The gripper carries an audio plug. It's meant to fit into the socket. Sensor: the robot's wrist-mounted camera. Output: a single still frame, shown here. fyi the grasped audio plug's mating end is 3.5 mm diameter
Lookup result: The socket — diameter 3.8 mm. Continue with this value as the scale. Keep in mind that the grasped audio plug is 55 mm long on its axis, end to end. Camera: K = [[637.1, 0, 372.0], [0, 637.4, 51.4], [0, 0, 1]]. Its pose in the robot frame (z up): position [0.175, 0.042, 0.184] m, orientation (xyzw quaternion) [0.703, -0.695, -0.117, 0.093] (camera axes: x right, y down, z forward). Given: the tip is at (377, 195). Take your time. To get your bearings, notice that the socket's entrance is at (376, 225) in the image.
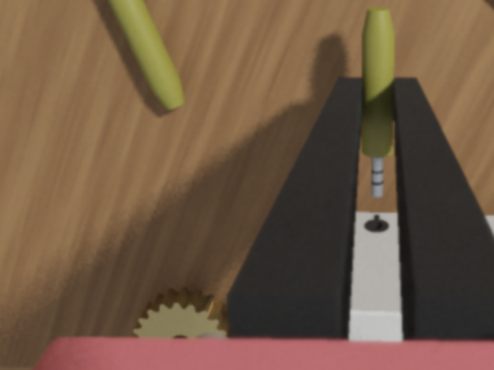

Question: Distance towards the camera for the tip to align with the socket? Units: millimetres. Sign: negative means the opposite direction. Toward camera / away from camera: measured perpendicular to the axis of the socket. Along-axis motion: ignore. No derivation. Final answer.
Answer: -1.0
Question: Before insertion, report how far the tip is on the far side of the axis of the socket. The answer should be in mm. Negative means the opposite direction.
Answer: -1.0
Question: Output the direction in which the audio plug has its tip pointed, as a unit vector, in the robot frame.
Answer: [-1.00, 0.00, 0.03]
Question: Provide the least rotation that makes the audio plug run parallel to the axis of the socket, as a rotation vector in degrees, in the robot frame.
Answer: [0, -2, 0]
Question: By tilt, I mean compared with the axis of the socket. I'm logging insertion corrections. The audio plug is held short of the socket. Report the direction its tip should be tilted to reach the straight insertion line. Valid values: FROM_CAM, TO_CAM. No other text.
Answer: FROM_CAM
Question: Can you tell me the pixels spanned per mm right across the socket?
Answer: 3.4
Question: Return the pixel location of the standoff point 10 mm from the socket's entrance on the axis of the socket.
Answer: (376, 195)
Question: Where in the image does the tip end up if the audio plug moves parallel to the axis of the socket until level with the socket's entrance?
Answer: (376, 227)
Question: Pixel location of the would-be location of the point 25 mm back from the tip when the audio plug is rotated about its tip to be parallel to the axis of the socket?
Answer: (377, 116)
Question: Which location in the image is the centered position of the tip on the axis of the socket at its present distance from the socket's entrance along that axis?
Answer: (376, 194)
